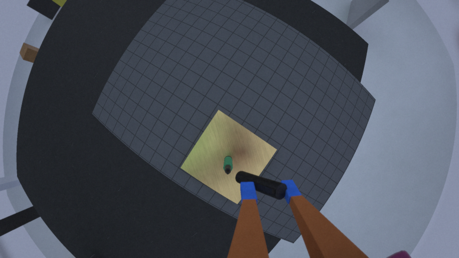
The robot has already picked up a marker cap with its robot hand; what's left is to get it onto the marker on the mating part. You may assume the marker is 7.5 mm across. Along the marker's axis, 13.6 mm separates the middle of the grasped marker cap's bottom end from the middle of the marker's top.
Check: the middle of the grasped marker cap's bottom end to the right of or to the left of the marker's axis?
right

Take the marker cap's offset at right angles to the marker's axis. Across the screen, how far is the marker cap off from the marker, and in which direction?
12.4 mm to the right

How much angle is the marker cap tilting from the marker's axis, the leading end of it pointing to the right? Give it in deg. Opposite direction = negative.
-30

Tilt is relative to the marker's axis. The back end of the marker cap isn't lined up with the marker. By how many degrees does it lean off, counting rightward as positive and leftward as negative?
+30°

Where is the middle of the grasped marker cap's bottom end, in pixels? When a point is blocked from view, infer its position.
(240, 176)

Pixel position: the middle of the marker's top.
(227, 173)

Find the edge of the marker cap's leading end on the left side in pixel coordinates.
(235, 178)

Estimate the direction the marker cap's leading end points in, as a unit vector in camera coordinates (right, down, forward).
[-0.50, 0.03, 0.87]

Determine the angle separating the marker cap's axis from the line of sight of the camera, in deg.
37°

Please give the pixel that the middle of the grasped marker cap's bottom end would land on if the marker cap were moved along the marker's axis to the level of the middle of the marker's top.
(239, 173)
